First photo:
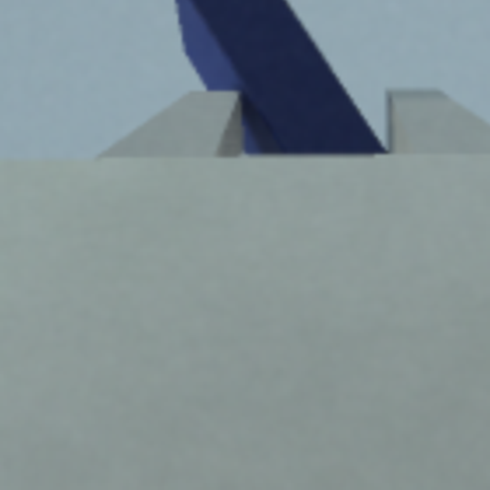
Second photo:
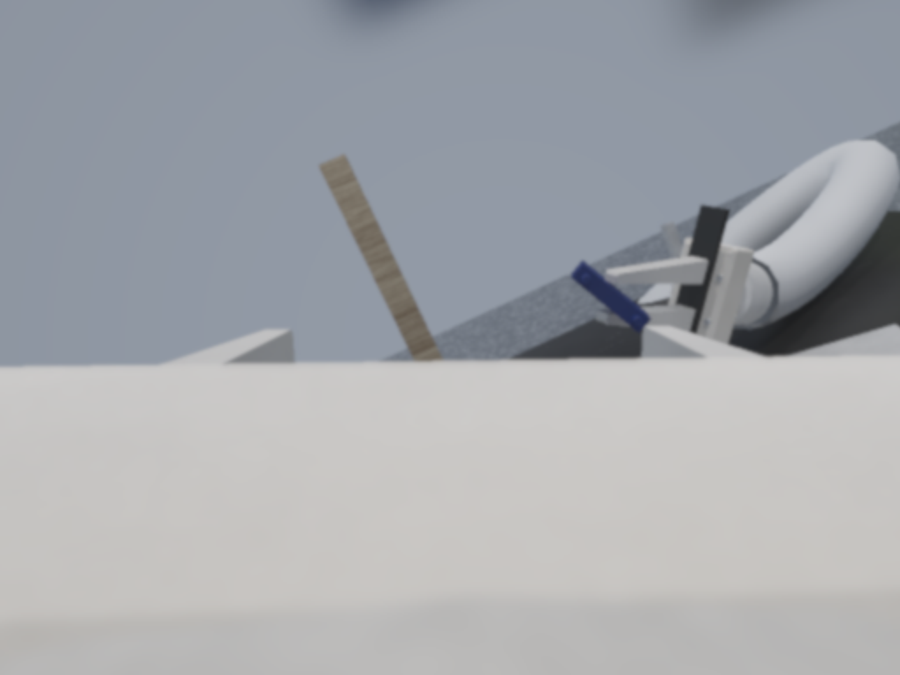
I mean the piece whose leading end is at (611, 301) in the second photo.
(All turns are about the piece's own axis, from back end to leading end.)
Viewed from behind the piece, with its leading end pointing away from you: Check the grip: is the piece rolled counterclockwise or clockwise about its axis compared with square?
counterclockwise

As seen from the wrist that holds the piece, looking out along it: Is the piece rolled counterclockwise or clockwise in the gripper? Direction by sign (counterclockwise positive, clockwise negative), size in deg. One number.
29

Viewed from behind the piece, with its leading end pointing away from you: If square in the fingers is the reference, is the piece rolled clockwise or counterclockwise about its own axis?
counterclockwise
